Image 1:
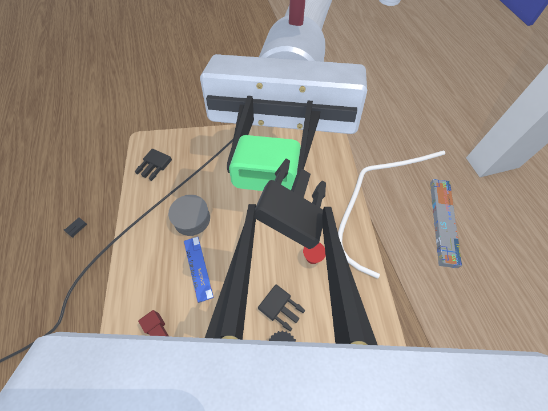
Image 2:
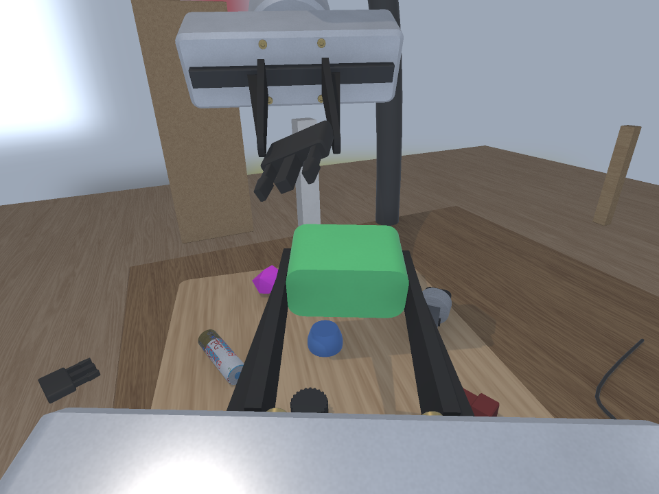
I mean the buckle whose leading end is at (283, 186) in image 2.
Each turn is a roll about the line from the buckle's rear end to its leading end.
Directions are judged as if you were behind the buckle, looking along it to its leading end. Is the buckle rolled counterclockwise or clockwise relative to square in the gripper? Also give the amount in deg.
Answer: 27.0° clockwise
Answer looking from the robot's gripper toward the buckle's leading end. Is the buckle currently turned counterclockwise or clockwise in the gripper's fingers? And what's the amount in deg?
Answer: 27.0° clockwise
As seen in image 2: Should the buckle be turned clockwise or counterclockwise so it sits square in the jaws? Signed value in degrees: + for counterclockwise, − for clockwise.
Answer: -27.0
